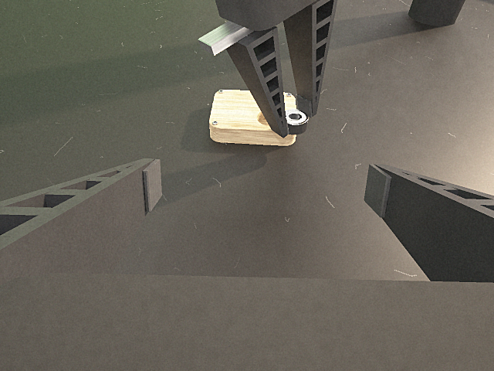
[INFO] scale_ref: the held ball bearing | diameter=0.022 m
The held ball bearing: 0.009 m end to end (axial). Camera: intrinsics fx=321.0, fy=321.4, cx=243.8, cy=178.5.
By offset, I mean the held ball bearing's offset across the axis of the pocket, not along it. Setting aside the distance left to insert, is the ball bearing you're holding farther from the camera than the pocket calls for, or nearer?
Nearer

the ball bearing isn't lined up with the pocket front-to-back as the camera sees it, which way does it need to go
back, away from the camera

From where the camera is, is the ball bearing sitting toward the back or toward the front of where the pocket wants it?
front

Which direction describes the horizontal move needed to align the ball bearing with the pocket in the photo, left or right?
Left
